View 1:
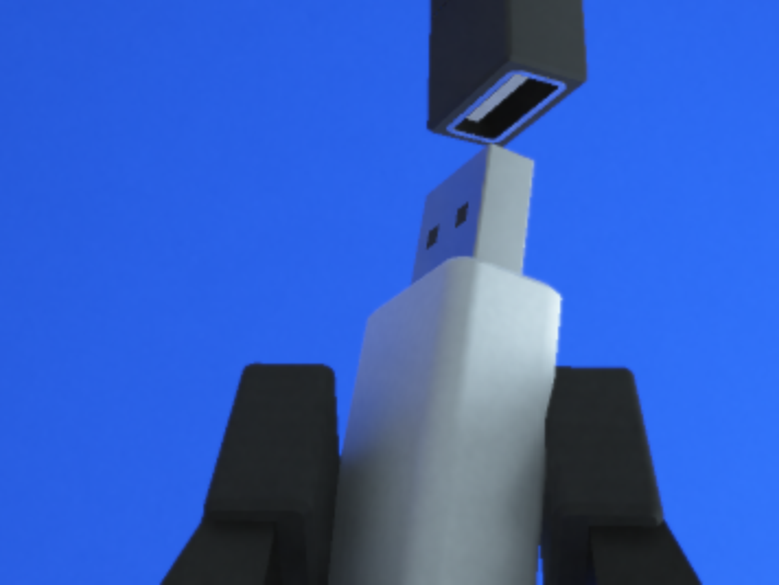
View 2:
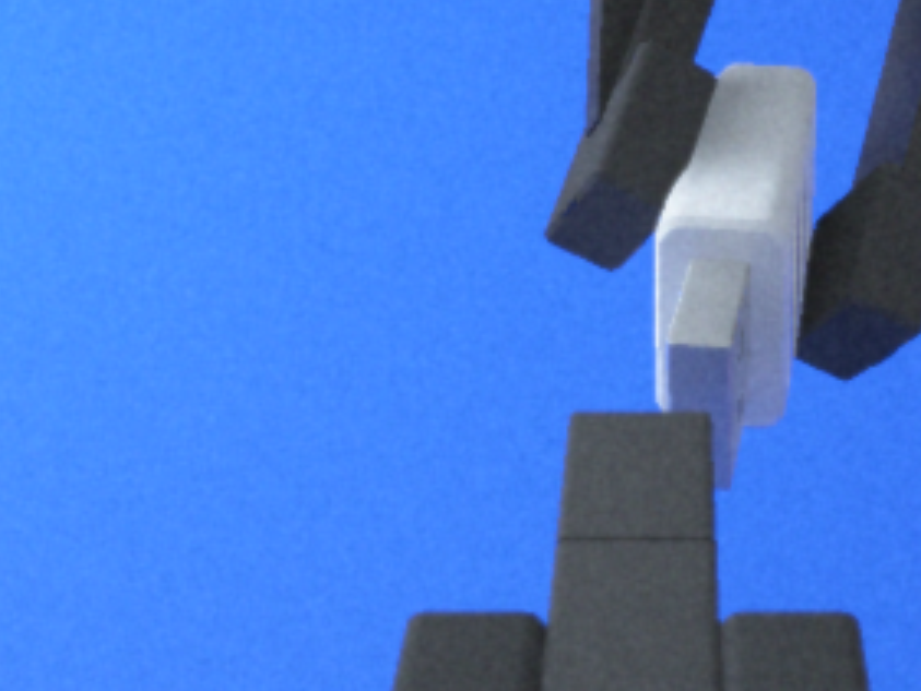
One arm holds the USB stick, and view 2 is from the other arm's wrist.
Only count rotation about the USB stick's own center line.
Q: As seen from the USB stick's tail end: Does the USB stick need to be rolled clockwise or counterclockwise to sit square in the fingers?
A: counterclockwise
